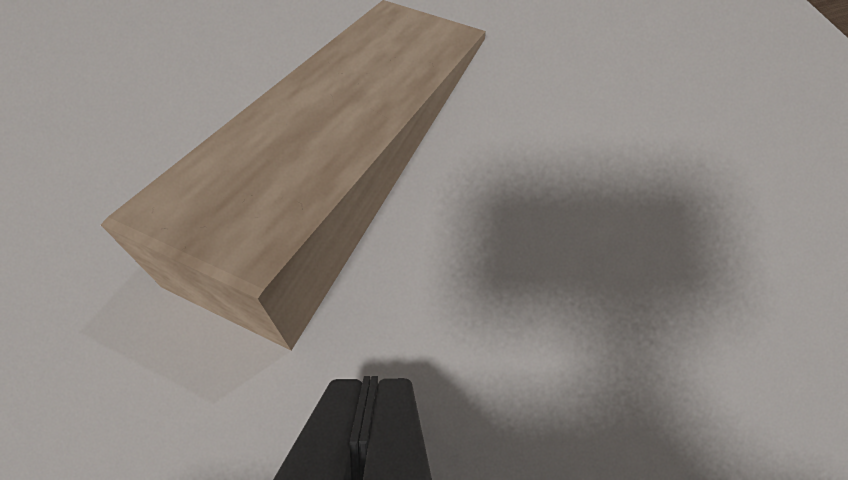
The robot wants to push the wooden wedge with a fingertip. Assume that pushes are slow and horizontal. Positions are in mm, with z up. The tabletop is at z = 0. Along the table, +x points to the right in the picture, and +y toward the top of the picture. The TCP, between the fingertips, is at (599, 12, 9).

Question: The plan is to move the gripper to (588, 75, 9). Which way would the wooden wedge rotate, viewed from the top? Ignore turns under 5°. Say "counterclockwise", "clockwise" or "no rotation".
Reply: no rotation

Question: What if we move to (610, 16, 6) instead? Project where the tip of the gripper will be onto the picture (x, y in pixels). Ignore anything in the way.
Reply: (430, 391)

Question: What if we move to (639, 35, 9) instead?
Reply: (568, 302)

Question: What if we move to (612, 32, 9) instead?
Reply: (443, 312)
